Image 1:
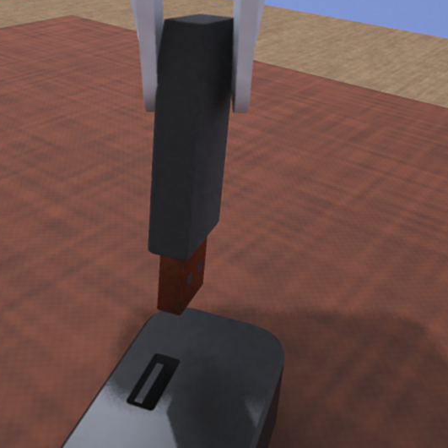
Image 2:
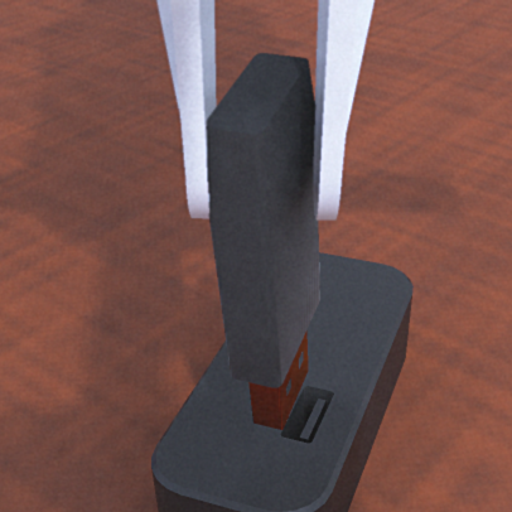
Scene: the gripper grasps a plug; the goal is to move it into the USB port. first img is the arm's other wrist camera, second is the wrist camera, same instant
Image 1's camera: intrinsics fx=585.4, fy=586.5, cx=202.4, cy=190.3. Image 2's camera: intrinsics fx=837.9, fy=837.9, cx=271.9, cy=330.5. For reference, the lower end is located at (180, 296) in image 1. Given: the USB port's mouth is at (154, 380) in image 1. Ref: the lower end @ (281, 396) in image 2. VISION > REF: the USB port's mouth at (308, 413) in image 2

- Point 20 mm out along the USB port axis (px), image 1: (154, 290)
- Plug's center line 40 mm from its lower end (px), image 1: (197, 75)
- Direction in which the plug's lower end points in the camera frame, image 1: [-0.08, 0.93, 0.36]
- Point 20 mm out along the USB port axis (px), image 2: (309, 313)
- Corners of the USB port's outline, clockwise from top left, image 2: (305, 385), (335, 392), (311, 444), (279, 436)
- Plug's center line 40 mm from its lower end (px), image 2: (264, 161)
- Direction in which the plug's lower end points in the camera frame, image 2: [0.06, 0.71, 0.71]
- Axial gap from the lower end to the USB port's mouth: 0.012 m
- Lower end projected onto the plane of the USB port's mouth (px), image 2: (282, 453)
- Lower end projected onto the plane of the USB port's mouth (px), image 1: (179, 345)
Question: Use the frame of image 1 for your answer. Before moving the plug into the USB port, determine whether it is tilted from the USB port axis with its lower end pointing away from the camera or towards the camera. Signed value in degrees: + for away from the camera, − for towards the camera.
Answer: -7
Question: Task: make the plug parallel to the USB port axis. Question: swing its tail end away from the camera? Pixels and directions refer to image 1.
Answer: No
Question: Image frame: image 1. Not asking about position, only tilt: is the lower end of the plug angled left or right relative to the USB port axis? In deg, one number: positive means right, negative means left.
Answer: -3
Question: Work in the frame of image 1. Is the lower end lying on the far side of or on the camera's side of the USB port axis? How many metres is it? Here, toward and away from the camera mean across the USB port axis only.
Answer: Far side, 0.009 m
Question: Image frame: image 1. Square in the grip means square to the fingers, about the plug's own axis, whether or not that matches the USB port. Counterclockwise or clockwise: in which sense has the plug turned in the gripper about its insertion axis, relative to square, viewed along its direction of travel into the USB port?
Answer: Clockwise
